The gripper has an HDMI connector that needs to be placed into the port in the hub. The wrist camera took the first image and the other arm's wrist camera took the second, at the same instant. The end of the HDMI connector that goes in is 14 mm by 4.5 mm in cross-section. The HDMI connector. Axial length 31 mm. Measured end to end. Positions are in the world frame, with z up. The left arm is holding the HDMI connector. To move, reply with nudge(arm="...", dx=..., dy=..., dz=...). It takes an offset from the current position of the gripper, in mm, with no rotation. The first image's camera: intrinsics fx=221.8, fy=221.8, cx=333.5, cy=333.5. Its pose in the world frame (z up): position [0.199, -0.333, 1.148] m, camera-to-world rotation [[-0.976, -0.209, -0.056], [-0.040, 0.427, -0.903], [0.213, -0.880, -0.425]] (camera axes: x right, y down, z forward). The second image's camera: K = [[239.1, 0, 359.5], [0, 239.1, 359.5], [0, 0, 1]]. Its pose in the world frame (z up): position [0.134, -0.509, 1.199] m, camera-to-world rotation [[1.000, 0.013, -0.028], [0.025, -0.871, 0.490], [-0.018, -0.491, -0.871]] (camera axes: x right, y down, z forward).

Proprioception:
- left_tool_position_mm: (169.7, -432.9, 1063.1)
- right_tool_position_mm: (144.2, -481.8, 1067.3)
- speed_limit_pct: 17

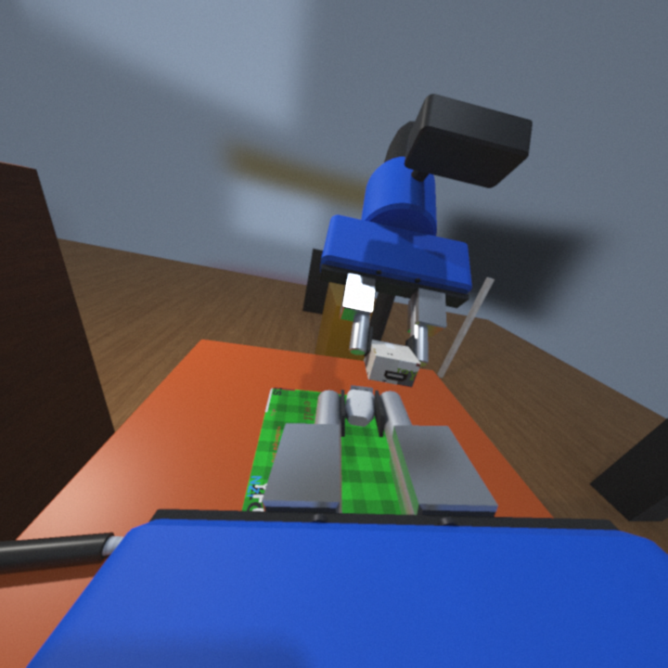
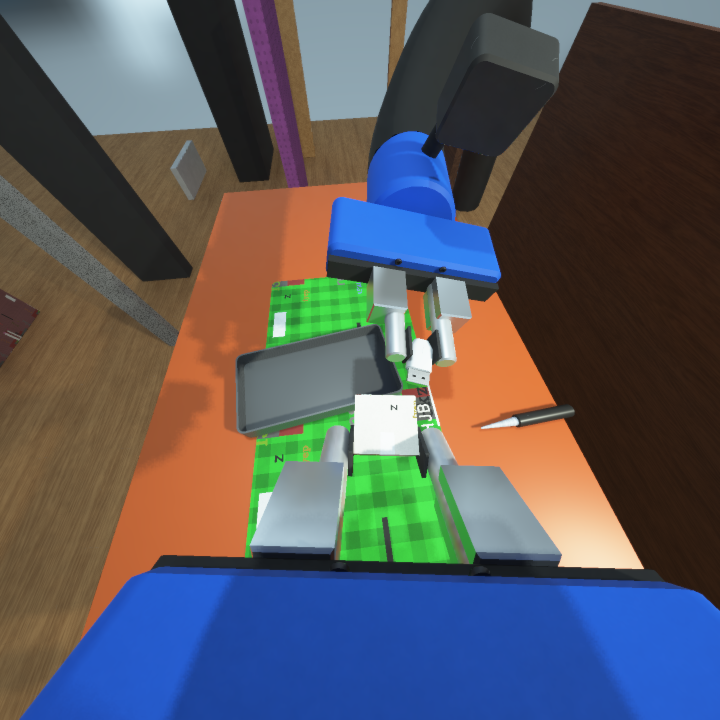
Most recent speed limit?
17%

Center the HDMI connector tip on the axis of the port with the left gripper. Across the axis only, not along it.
nudge(arm="left", dx=-23.5, dy=-0.7, dz=7.5)

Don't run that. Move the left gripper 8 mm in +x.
nudge(arm="left", dx=8.0, dy=0.0, dz=0.0)
